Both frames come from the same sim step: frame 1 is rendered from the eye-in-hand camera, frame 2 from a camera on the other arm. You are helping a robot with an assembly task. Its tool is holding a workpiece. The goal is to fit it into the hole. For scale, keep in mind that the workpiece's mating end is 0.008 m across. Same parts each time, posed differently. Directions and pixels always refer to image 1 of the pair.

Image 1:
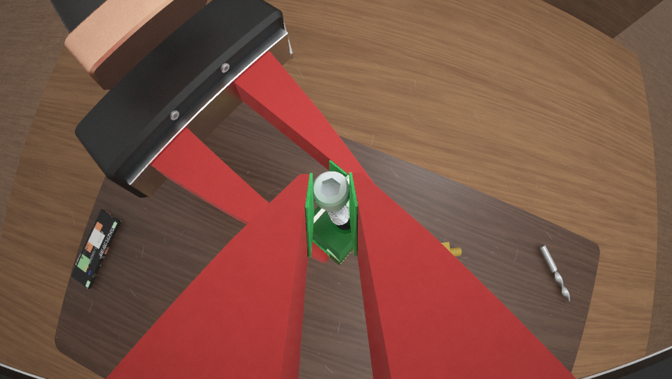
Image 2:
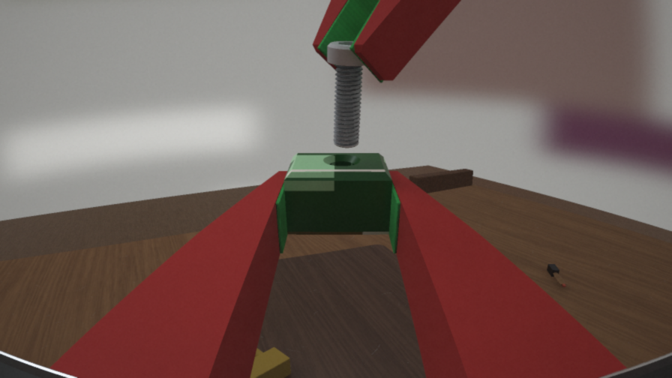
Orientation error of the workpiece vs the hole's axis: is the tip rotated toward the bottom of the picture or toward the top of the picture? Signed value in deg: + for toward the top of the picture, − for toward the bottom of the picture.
-4
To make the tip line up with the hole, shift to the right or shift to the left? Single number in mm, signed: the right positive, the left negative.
2.1
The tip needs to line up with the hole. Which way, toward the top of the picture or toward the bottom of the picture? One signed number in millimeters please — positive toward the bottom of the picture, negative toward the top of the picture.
0.2
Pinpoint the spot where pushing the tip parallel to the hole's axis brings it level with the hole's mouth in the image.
(339, 219)

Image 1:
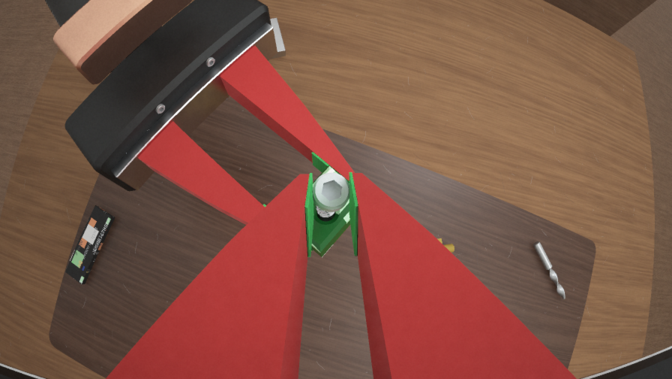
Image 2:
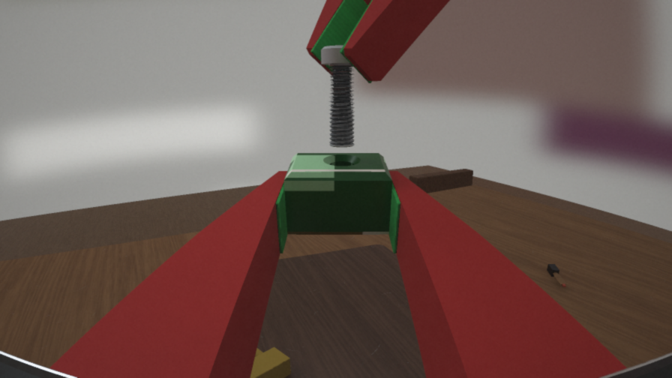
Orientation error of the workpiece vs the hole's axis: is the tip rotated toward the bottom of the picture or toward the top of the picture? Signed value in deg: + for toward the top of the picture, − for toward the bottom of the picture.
4
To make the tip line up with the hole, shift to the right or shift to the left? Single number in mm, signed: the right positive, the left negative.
-0.1
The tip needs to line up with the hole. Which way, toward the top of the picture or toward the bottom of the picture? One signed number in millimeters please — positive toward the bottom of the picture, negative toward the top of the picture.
-0.1
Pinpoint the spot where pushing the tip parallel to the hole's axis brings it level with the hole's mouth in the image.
(325, 210)

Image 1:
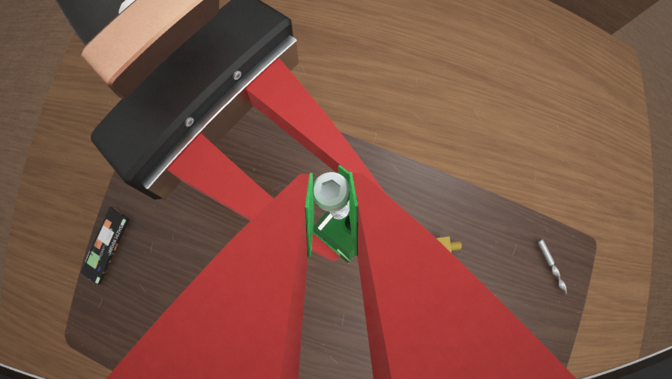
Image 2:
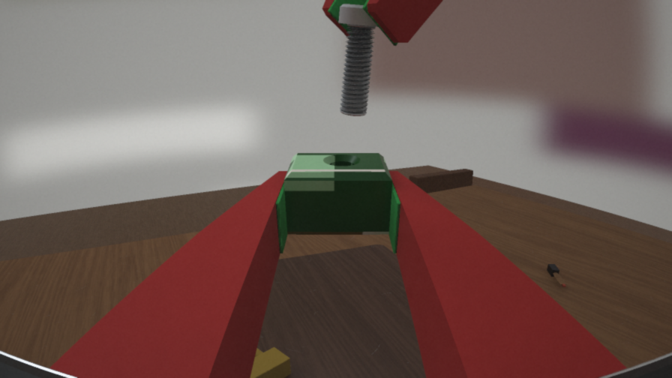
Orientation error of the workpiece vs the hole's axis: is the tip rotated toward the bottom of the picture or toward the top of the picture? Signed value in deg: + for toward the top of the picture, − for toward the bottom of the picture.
0
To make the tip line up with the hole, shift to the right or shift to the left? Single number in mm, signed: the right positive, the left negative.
6.8
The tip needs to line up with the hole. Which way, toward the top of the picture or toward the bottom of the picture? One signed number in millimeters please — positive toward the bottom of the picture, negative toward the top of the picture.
1.7
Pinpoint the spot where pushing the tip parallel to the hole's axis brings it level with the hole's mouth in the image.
(338, 218)

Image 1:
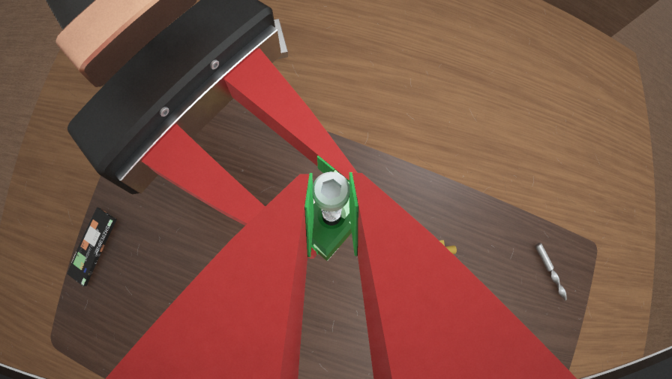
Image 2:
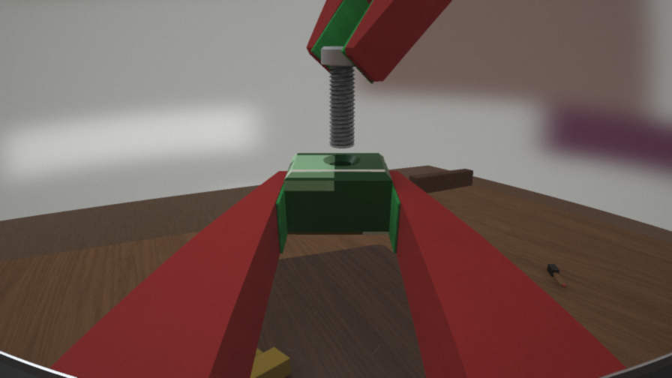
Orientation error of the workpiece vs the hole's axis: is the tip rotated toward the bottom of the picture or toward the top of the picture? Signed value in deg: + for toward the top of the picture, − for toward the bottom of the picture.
0
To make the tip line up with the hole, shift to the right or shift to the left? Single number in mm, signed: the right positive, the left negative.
0.0
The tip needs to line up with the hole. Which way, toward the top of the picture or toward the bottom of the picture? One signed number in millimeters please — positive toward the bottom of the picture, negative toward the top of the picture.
0.0
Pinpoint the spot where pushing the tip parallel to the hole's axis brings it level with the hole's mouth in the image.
(331, 214)

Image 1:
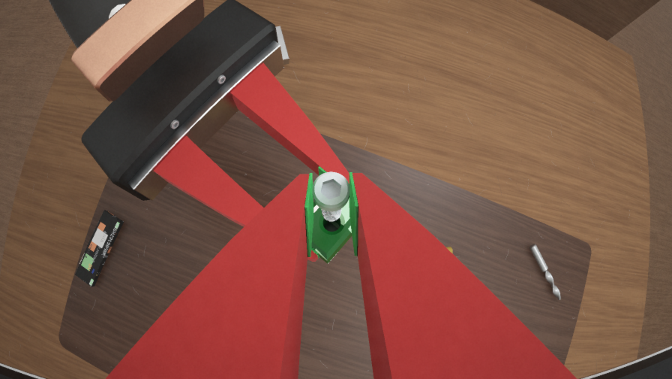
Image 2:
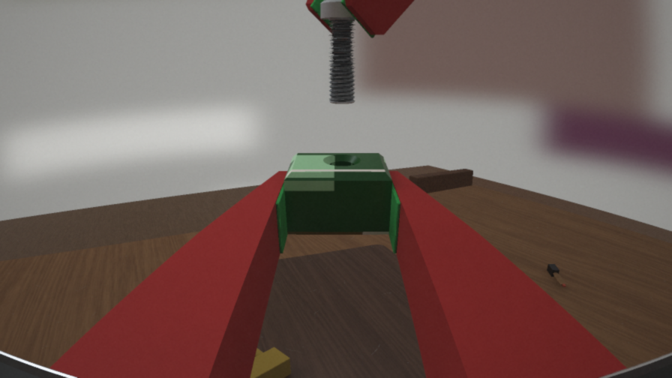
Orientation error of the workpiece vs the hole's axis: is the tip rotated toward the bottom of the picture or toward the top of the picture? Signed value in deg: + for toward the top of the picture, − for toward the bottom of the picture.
0
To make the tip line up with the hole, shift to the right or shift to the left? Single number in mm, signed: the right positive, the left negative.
0.0
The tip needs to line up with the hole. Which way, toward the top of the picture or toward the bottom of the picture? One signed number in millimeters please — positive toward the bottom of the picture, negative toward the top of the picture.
0.0
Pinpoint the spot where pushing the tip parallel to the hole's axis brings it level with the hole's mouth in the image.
(331, 221)

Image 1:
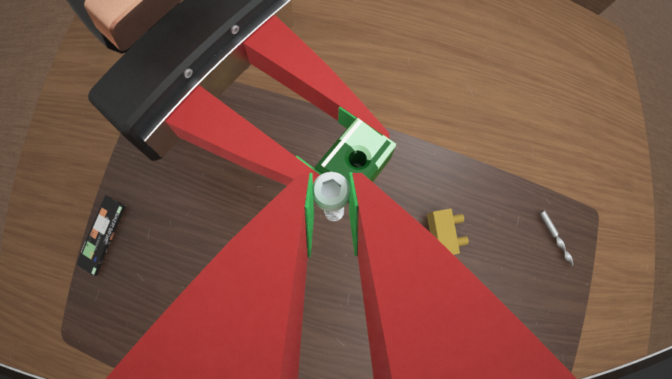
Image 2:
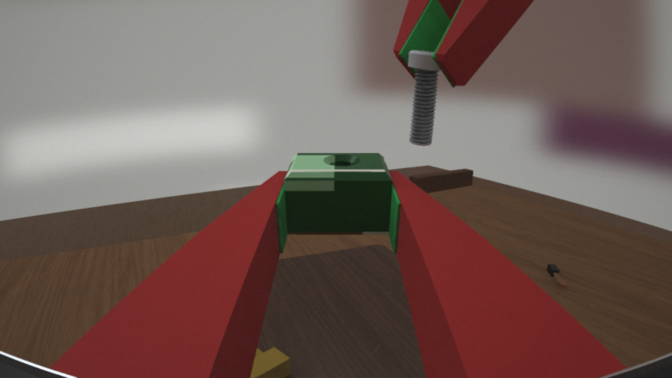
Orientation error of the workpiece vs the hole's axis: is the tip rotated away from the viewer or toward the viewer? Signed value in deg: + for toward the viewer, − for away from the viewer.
0
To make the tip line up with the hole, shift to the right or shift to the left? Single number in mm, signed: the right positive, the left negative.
7.5
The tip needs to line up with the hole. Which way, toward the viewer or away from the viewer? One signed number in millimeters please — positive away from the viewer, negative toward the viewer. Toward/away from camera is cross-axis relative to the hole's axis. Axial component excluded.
26.5
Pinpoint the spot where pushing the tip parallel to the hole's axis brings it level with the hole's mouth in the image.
(334, 214)
